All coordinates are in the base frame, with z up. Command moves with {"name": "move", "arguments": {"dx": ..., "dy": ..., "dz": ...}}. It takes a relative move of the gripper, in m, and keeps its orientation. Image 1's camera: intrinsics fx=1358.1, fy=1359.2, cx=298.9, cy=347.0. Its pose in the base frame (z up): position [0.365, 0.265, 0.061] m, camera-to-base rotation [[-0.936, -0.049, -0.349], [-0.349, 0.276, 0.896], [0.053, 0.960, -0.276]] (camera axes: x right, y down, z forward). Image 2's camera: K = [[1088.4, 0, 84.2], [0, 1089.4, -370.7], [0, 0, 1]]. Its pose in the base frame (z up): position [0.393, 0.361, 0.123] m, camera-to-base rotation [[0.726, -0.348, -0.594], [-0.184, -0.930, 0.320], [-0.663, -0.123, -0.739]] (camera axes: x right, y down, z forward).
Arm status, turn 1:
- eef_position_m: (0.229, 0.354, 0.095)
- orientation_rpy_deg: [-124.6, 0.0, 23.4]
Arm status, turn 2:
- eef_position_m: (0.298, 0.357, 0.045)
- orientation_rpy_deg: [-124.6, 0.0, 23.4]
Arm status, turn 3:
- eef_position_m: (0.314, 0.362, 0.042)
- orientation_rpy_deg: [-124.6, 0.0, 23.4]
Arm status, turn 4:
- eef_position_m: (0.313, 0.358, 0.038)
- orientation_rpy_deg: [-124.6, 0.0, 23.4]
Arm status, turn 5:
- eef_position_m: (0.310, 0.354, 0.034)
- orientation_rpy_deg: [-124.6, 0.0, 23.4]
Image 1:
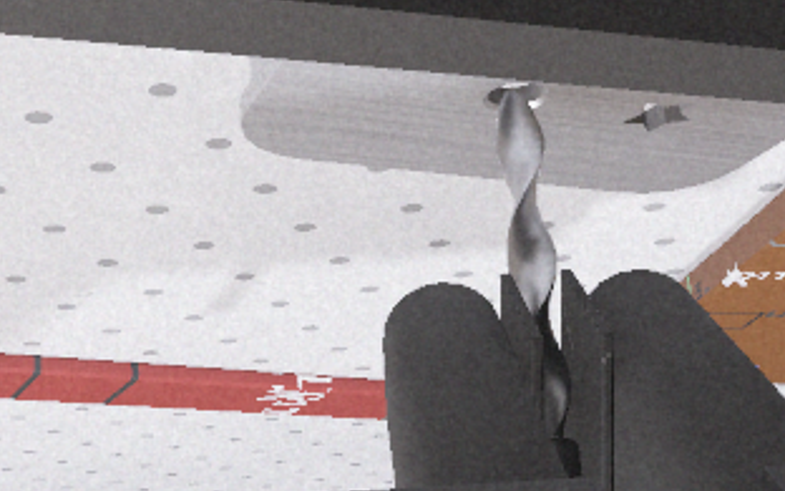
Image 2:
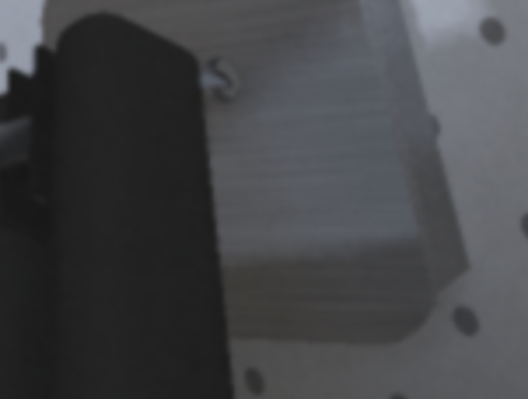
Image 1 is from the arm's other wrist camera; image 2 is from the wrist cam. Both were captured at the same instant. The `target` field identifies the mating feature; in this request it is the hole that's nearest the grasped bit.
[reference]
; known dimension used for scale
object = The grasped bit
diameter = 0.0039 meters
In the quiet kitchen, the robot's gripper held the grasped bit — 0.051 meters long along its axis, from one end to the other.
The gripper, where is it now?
(0.310, 0.354, 0.034)
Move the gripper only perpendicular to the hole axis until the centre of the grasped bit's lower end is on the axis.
{"name": "move", "arguments": {"dx": 0.000, "dy": 0.000, "dz": 0.000}}
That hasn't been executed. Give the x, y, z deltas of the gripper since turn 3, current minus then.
(-0.004, -0.008, -0.008)
